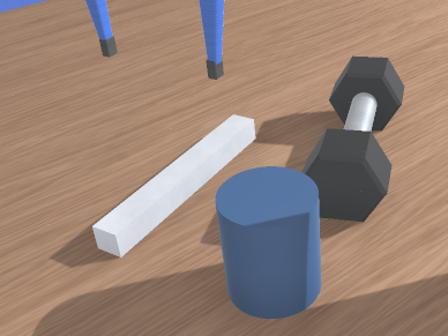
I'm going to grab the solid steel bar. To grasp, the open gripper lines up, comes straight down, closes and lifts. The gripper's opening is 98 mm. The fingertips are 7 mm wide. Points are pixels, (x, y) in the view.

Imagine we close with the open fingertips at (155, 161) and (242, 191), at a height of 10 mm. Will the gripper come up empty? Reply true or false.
false
